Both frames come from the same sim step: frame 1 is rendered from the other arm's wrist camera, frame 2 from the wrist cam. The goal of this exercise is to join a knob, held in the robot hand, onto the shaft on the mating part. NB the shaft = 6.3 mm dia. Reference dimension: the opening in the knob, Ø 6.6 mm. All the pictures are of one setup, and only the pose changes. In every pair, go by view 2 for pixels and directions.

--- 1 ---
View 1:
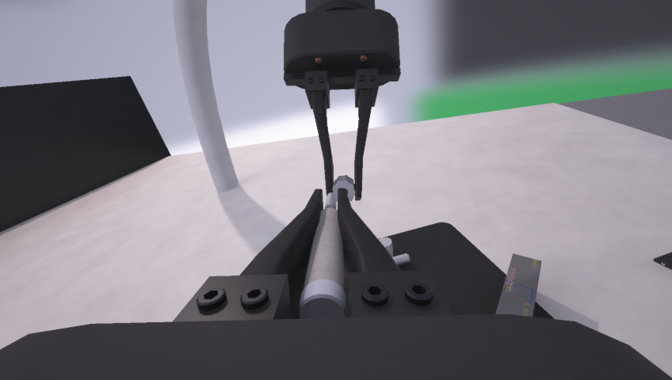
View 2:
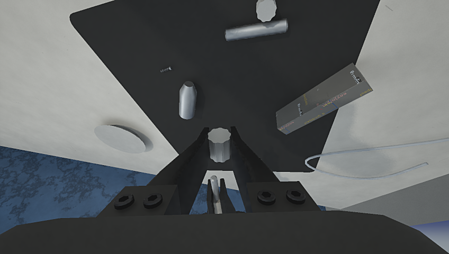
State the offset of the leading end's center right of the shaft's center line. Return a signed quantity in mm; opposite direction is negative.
8.8
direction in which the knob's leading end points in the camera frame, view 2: [0.03, 0.78, 0.63]
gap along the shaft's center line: 25.2 mm

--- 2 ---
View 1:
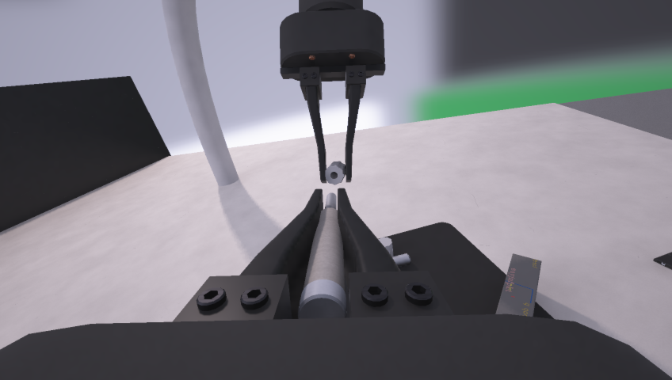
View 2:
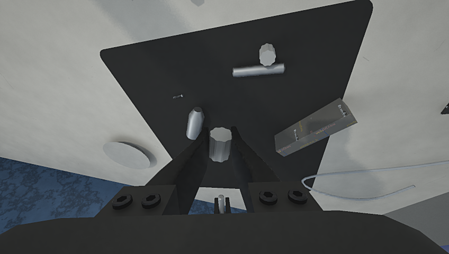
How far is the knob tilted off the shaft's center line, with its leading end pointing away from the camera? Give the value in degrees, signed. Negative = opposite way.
2
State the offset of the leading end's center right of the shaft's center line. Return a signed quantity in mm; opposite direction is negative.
0.7
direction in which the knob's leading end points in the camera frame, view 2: [-0.12, 0.81, 0.57]
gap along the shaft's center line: 59.7 mm

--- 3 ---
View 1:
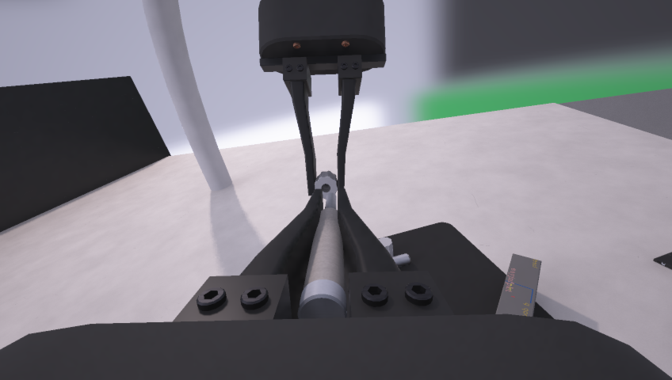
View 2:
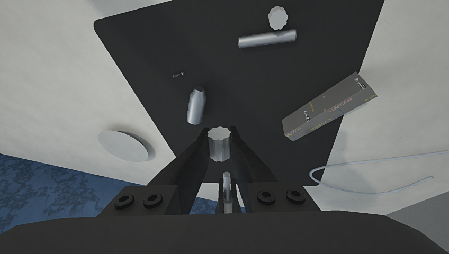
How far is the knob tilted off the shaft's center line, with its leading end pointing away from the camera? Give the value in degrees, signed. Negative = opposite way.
0
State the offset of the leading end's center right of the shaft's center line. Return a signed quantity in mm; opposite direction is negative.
-4.6
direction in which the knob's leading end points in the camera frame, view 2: [0.03, 0.84, 0.54]
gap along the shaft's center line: 22.5 mm

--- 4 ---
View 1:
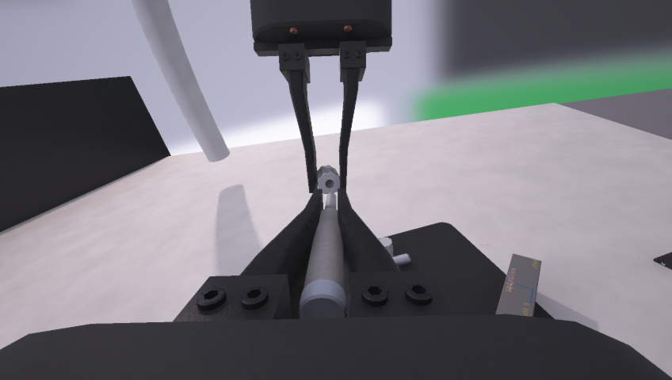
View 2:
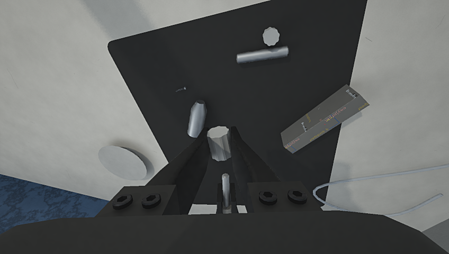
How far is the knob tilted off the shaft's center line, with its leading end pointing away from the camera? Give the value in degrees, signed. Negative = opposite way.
5
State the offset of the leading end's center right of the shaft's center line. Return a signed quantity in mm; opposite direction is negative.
-1.8
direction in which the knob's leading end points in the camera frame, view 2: [0.18, 0.87, 0.46]
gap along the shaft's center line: 23.1 mm

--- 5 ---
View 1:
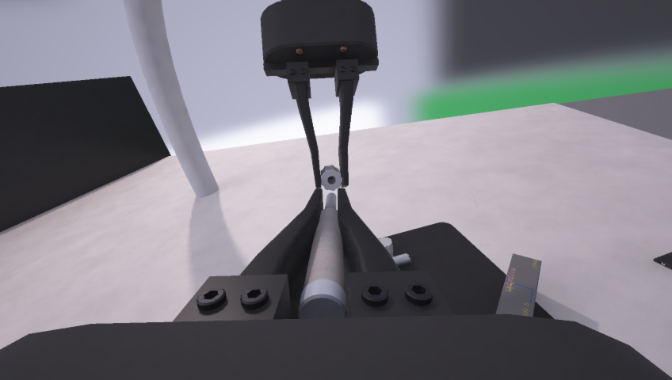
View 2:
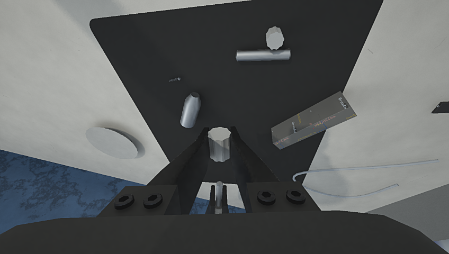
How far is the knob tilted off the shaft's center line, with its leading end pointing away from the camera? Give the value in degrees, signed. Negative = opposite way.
0
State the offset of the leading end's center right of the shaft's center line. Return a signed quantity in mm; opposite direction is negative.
-0.6
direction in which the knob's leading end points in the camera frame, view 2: [0.03, 0.83, 0.56]
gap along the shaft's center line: 38.8 mm

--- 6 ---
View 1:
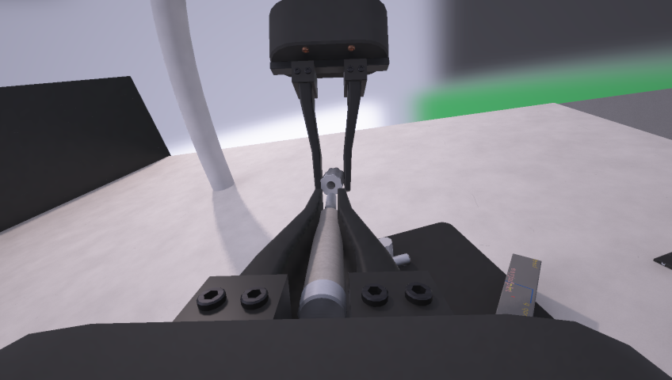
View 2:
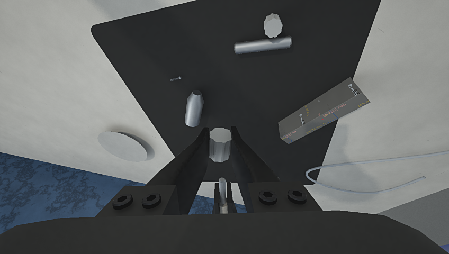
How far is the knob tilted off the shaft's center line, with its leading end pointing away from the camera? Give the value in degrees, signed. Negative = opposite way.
4
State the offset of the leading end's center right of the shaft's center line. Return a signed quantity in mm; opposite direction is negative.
-1.1
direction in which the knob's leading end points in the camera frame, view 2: [-0.10, 0.79, 0.60]
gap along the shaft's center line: 31.0 mm
